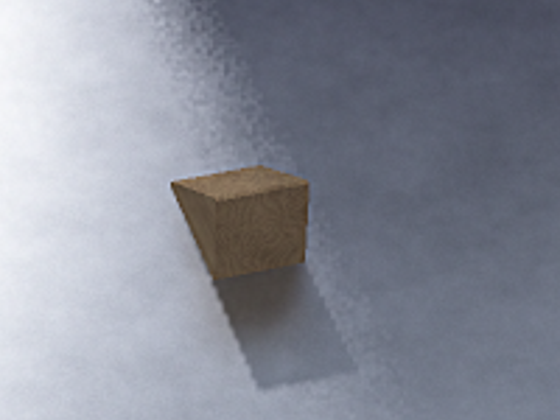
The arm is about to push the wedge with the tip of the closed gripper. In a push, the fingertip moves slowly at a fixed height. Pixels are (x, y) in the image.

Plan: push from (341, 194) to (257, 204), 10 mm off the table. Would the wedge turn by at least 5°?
Yes
